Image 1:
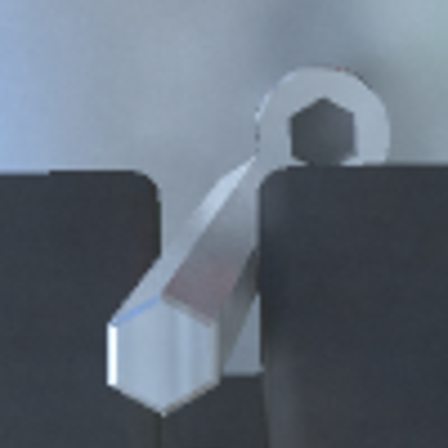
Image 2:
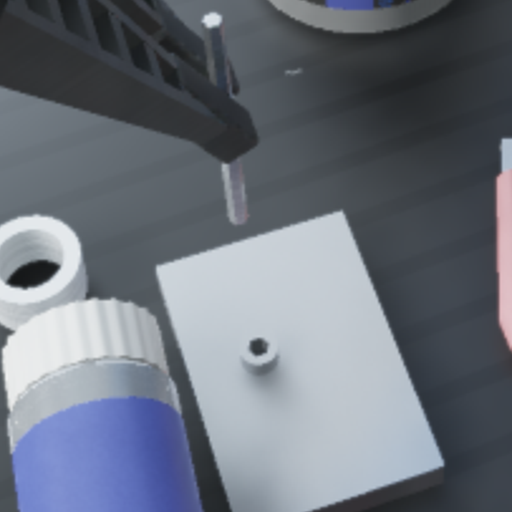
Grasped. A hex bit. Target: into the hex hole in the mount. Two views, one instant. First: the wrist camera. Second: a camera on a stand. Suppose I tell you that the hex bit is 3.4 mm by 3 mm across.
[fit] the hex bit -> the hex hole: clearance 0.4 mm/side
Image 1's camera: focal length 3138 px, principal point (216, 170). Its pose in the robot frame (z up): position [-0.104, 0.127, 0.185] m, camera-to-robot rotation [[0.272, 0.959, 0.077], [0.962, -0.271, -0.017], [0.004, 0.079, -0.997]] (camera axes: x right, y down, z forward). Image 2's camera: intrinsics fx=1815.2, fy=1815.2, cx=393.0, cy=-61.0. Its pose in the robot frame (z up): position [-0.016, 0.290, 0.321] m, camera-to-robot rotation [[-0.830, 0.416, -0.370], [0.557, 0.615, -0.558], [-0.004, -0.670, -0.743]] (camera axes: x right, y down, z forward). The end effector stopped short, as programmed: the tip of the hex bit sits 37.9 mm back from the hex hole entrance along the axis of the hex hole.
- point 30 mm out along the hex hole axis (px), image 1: (348, 179)
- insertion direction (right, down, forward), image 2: [0.00, 0.67, 0.74]
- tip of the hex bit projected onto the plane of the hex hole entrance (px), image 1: (244, 137)

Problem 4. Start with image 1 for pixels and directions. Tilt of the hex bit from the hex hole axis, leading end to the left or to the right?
right

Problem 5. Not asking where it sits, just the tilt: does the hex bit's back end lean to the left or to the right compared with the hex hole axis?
left
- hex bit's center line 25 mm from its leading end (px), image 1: (221, 255)

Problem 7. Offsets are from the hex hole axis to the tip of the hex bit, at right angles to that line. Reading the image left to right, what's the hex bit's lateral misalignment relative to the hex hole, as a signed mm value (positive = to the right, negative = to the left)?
-4.4 mm

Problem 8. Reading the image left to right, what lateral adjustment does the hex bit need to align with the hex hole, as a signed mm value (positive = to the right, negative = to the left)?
+4.4 mm

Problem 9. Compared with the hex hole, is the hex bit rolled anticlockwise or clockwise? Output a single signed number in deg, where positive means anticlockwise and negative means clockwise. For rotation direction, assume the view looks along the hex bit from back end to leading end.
-0.4
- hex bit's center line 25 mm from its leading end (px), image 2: (226, 127)
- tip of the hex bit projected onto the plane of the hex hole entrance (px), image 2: (252, 327)
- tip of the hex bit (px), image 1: (255, 197)
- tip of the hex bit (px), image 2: (238, 218)
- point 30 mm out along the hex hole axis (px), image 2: (248, 262)
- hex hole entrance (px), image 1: (323, 135)
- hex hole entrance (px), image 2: (258, 347)

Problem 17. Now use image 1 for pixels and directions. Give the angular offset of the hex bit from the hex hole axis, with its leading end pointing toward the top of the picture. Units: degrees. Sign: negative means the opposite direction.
-0.2
